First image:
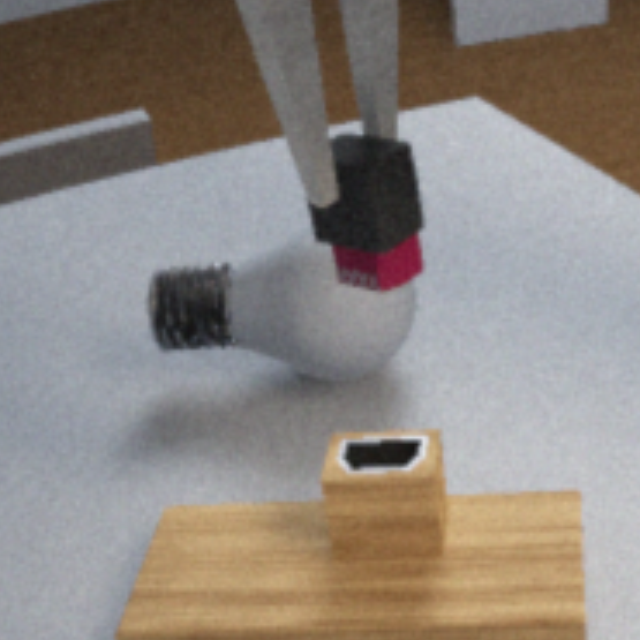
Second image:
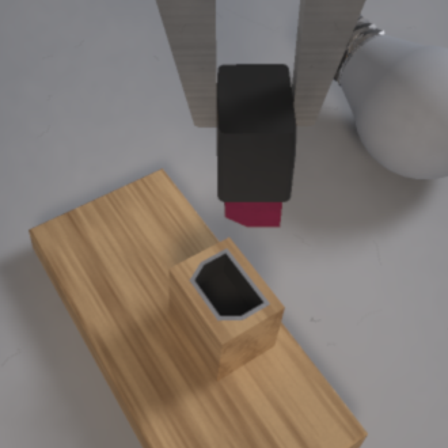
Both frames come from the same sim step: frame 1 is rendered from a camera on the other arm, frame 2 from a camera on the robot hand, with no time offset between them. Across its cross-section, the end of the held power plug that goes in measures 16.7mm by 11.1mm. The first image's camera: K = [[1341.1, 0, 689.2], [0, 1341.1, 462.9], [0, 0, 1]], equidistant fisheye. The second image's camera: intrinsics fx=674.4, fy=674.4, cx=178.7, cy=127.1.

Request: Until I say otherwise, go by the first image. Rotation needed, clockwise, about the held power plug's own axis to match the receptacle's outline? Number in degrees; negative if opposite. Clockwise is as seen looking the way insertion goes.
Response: -33.4
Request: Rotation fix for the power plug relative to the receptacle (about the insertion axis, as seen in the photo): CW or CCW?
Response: CCW
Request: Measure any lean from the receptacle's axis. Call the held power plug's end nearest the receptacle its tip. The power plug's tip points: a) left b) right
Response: b
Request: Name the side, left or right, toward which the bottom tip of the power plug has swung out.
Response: right
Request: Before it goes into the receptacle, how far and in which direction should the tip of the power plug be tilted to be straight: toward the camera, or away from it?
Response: 1.7° toward the camera
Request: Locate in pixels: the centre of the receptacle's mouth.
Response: (381, 454)
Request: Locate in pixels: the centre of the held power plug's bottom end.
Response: (377, 276)
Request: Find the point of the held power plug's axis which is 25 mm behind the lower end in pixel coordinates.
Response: (357, 164)
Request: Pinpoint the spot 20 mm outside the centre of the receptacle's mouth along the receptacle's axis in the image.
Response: (371, 375)
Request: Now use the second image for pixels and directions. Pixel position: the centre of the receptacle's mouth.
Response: (226, 287)
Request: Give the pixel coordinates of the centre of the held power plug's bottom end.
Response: (250, 195)
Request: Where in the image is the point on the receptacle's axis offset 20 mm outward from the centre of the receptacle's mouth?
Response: (231, 244)
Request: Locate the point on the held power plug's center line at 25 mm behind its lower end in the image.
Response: (254, 110)
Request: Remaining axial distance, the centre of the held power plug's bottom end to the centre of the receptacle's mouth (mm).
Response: 43.0 mm
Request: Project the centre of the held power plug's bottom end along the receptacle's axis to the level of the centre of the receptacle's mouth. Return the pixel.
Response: (234, 298)
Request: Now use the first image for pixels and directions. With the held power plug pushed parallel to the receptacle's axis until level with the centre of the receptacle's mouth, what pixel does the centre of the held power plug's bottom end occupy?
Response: (397, 453)
